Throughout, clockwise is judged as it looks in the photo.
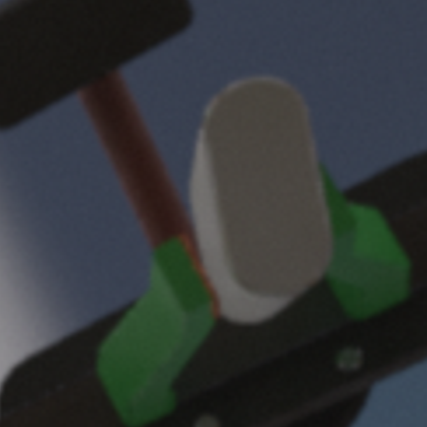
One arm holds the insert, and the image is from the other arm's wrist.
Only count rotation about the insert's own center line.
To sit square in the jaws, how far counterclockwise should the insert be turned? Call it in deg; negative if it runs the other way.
16
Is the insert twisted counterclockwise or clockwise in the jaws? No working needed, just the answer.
clockwise
